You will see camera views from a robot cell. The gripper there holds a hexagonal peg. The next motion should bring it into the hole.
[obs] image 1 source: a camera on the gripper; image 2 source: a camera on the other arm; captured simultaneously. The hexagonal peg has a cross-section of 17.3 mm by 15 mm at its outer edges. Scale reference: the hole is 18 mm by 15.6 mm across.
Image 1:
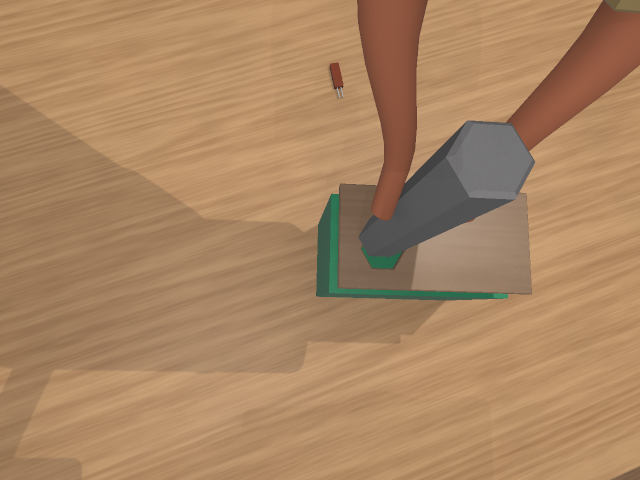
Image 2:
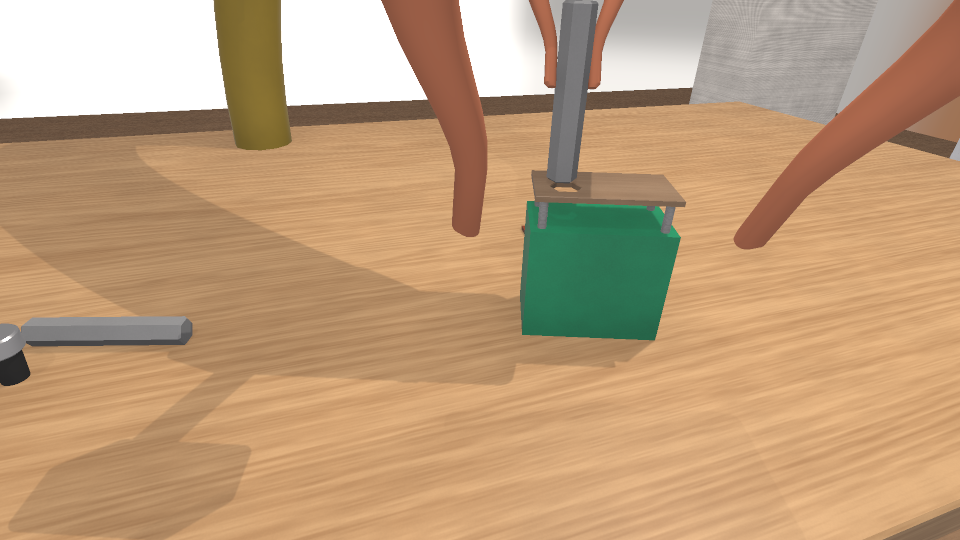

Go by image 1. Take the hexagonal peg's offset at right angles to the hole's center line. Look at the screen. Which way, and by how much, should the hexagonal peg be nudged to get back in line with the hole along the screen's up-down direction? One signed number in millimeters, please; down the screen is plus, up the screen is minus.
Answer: +4 mm
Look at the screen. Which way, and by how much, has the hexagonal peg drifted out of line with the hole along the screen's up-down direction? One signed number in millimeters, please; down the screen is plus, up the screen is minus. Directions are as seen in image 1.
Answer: -4 mm
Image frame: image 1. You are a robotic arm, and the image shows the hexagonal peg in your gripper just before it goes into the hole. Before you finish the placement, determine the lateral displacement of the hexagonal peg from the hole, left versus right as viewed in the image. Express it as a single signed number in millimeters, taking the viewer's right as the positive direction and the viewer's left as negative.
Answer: -2 mm
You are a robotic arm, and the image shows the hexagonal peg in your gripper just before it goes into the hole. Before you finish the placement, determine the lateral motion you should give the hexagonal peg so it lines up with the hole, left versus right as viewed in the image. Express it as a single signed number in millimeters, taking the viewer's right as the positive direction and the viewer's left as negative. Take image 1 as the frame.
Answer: +2 mm
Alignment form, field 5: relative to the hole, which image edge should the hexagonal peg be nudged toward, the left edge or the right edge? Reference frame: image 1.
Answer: Right edge
